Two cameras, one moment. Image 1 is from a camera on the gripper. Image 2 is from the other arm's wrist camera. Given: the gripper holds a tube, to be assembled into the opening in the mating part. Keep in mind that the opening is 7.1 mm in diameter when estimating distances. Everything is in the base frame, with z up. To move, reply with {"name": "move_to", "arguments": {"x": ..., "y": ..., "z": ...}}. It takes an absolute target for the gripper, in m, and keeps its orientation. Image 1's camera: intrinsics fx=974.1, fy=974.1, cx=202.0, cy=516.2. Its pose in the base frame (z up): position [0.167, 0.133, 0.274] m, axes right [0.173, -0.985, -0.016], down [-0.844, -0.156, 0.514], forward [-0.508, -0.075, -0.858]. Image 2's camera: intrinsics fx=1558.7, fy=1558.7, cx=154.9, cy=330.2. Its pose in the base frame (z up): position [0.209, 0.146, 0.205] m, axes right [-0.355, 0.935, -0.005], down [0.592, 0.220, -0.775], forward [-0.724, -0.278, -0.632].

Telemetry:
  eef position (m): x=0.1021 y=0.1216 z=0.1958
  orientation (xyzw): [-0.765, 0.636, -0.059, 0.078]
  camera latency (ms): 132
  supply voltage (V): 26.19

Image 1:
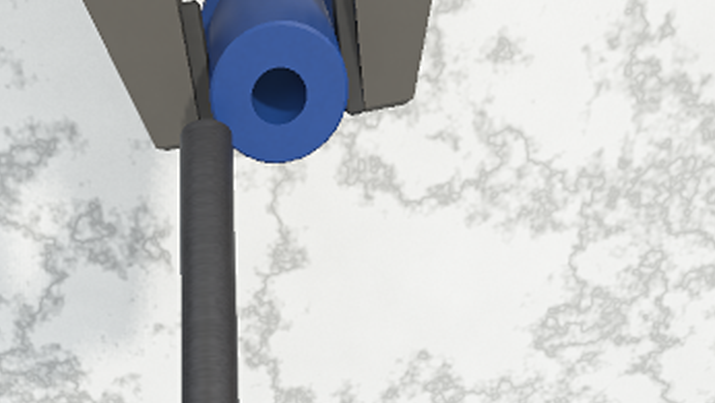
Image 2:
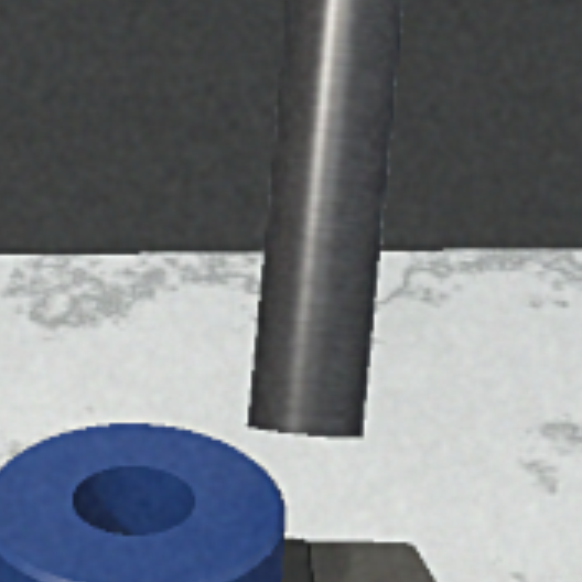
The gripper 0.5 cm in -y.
{"name": "move_to", "arguments": {"x": 0.1021, "y": 0.1166, "z": 0.1958}}

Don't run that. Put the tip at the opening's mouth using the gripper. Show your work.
Now at x=0.1021 y=0.1216 z=0.1958
Move by x=0.0060 y=-0.0083 z=-0.0027
x: 0.1021 + 0.0060 = 0.1081
y: 0.1216 - 0.0083 = 0.1133
z: 0.1958 - 0.0027 = 0.1931
Answer: {"name": "move_to", "arguments": {"x": 0.1081, "y": 0.1133, "z": 0.1931}}
